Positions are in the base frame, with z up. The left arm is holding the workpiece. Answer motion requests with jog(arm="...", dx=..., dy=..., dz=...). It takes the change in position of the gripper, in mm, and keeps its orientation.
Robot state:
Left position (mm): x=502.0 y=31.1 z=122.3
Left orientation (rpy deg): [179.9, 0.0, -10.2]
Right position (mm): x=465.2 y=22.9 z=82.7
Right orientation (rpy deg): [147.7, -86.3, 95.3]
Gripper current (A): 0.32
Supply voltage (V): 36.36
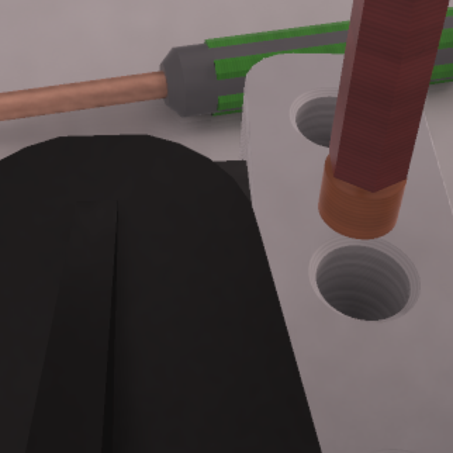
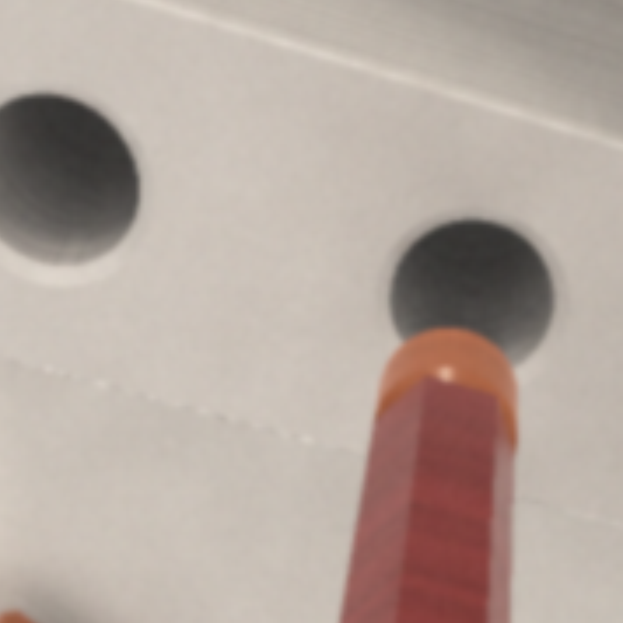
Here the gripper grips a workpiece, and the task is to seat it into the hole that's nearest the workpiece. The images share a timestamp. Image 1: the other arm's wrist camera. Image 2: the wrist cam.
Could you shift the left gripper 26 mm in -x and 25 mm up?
jog(arm="left", dx=-26.0, dy=0.0, dz=25.0)
